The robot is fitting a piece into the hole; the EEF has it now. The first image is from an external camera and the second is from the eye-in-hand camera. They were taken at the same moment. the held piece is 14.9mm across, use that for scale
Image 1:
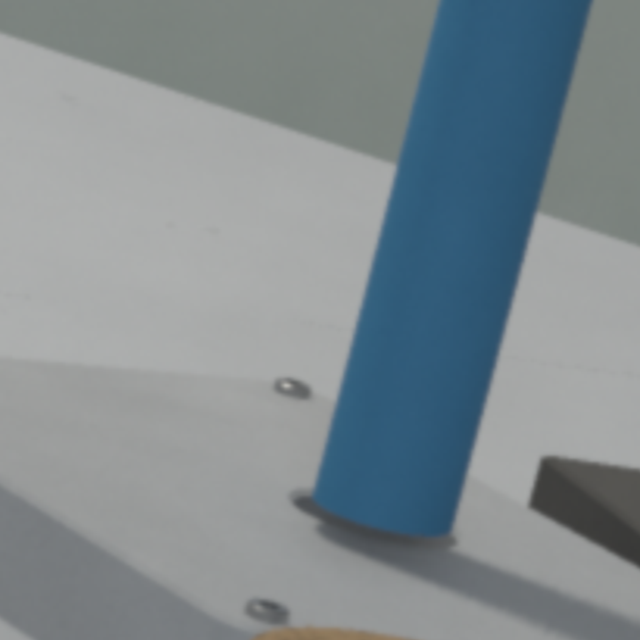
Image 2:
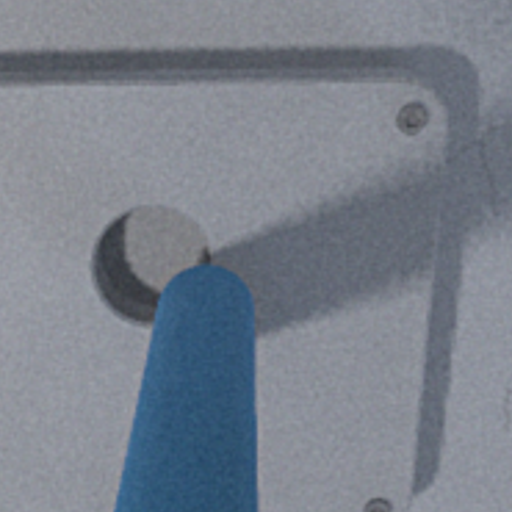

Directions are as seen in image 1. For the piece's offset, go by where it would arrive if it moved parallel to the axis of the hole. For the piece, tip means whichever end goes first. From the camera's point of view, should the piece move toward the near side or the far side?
Toward the far side.
